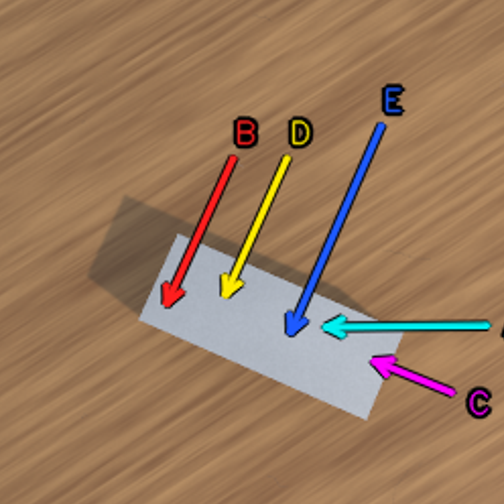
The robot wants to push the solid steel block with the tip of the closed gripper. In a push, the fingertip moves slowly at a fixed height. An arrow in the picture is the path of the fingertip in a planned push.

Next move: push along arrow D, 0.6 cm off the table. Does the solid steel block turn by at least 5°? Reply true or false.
true
